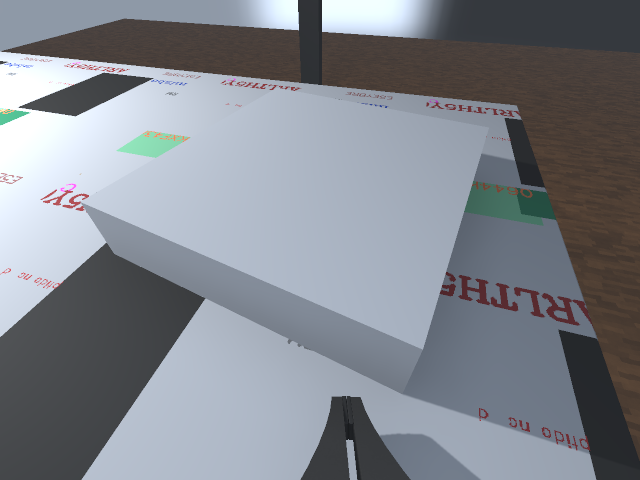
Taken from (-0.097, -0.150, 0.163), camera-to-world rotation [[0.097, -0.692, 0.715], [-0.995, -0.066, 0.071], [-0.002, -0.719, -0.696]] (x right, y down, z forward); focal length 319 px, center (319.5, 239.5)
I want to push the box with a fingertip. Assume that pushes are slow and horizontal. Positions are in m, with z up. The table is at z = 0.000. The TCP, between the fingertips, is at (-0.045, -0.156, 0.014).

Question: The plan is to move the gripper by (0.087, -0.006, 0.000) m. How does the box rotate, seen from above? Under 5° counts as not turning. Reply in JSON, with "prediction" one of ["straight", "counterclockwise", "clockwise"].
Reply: {"prediction": "counterclockwise"}
